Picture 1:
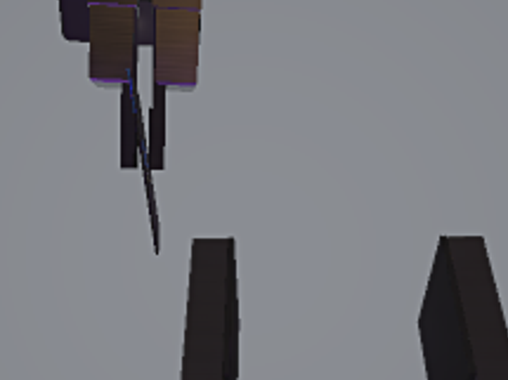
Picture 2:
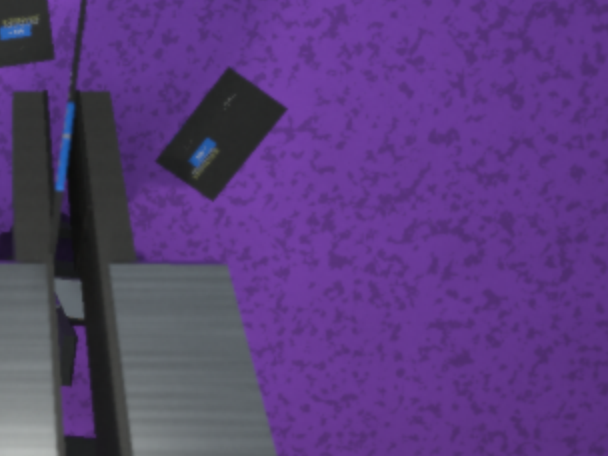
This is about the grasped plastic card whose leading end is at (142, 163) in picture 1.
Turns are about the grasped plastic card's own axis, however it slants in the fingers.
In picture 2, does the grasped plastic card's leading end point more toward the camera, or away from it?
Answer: away
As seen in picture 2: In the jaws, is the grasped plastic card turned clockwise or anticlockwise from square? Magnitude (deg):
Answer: clockwise, 10°
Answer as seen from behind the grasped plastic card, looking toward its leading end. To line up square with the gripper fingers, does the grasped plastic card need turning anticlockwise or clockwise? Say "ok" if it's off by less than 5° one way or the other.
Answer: anticlockwise
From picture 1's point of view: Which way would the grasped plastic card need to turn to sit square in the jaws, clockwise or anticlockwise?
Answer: clockwise
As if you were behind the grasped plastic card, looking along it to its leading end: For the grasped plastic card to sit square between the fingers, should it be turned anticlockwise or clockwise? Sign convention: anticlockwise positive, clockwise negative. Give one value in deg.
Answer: 10
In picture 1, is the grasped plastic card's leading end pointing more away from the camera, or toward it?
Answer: toward
